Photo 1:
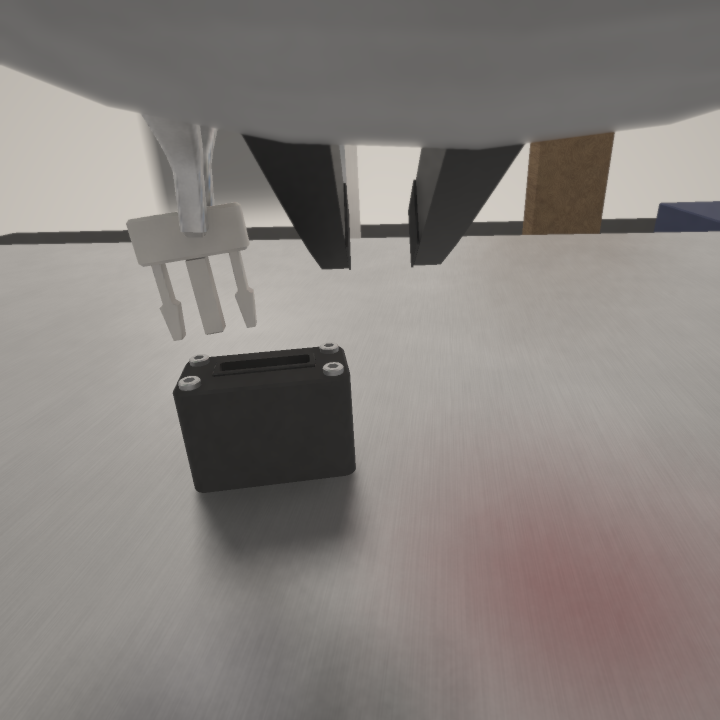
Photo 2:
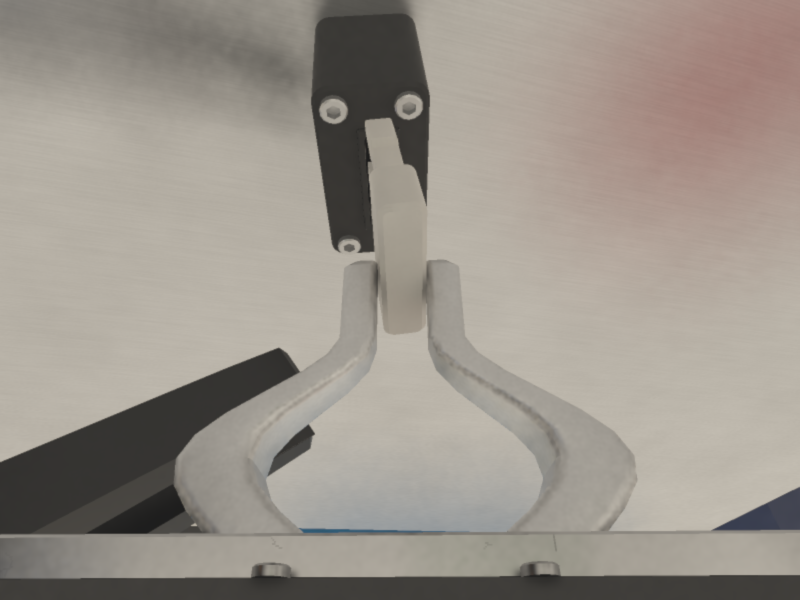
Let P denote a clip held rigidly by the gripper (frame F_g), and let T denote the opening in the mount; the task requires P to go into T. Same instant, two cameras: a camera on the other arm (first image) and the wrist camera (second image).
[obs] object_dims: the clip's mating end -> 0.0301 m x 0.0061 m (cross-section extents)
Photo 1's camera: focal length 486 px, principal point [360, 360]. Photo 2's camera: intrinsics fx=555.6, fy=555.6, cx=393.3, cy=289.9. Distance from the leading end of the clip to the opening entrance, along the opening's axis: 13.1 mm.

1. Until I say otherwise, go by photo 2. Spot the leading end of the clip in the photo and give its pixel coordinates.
[380, 170]
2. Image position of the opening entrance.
[380, 184]
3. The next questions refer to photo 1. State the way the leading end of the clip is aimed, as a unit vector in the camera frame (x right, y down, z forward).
[0.15, 0.92, 0.35]
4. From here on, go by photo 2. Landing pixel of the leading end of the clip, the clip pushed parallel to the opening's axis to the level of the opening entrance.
[378, 139]
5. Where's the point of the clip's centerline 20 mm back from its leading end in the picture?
[391, 219]
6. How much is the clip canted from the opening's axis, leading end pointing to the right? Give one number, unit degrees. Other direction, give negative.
-4
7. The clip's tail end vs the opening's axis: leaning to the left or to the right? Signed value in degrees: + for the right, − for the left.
4
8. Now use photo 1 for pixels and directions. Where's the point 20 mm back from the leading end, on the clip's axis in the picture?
[200, 272]
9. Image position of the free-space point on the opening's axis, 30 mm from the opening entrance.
[253, 278]
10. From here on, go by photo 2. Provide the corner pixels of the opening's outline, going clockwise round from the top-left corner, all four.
[364, 136], [392, 134], [395, 225], [370, 226]
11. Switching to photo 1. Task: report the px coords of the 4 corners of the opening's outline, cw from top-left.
[220, 362], [309, 354], [310, 362], [217, 371]
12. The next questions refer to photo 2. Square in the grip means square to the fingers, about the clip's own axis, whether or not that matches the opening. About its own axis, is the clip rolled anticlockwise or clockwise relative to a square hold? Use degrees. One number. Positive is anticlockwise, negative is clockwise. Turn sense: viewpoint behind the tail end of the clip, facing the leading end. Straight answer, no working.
1
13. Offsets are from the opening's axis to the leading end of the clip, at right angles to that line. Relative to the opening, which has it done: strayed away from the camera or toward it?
toward
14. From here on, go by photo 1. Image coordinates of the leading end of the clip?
[216, 331]
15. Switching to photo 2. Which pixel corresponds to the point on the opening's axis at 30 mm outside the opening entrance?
[387, 261]
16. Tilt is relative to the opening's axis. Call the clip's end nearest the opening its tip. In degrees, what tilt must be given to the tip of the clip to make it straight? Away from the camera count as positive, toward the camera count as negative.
-5°
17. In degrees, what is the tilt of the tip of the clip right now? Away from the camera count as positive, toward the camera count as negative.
+5°
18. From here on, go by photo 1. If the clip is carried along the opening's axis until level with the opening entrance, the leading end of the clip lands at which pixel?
[222, 366]
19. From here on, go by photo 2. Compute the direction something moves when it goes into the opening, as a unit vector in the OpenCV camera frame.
[-0.07, -0.76, 0.65]
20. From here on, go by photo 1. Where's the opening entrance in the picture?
[264, 362]
